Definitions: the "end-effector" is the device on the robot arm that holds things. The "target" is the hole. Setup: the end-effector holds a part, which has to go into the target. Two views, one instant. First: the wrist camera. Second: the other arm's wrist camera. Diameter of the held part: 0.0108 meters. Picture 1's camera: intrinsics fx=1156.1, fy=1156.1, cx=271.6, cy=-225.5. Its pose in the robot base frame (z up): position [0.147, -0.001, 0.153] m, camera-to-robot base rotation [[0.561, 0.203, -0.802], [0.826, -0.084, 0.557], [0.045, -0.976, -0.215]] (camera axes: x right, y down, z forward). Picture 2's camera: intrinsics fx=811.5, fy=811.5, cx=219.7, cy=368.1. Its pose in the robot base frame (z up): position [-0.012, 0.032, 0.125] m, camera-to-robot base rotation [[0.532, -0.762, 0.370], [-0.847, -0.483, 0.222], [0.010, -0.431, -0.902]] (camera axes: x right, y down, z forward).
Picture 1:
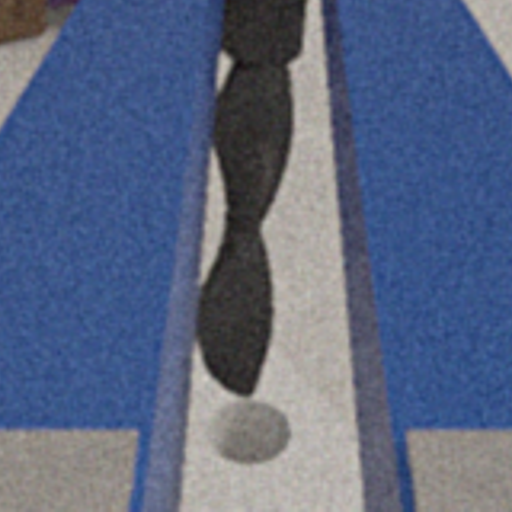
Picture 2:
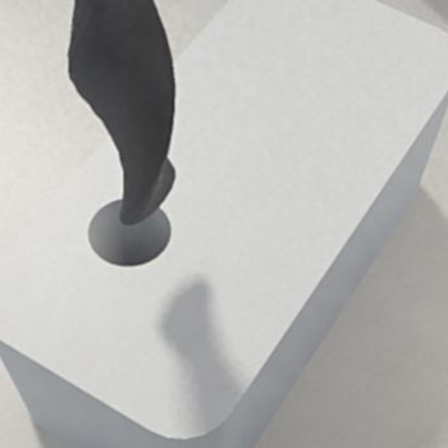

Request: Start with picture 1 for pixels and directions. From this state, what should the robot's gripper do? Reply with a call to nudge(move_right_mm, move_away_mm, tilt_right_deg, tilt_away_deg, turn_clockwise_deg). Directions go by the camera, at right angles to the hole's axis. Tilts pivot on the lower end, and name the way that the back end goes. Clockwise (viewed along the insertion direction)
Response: nudge(3.2, 2.3, -3, -3, 0)
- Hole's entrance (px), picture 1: [248, 431]
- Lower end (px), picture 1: [227, 372]
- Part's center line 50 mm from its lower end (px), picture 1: [263, 13]
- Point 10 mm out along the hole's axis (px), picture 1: [251, 367]
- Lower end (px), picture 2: [148, 193]
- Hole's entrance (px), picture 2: [129, 231]
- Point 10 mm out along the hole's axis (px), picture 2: [122, 185]
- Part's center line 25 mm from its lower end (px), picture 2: [112, 27]
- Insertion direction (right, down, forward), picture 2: [-0.01, 0.43, 0.90]
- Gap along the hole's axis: 11.0 mm
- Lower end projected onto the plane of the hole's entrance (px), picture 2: [153, 244]
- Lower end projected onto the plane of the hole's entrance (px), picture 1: [224, 443]
